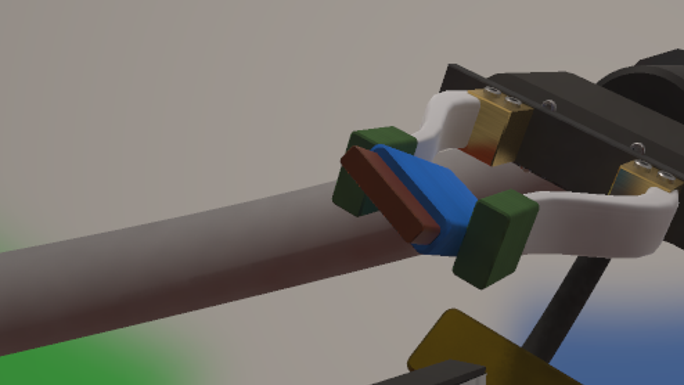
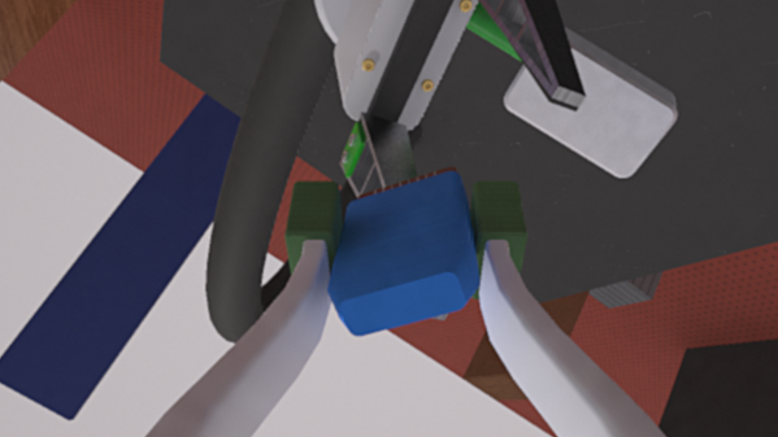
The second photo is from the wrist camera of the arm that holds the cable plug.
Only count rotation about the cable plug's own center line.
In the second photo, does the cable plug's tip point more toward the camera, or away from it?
Away

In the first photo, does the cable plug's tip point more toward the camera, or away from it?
Toward

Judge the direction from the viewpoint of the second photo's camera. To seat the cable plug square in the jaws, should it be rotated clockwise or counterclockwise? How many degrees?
Clockwise, 19°

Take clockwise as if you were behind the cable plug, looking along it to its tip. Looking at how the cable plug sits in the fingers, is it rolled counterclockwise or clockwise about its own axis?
Counterclockwise

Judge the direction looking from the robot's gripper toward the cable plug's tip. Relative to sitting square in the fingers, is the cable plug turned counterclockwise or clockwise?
Counterclockwise

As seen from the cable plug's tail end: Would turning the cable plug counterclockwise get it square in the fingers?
No
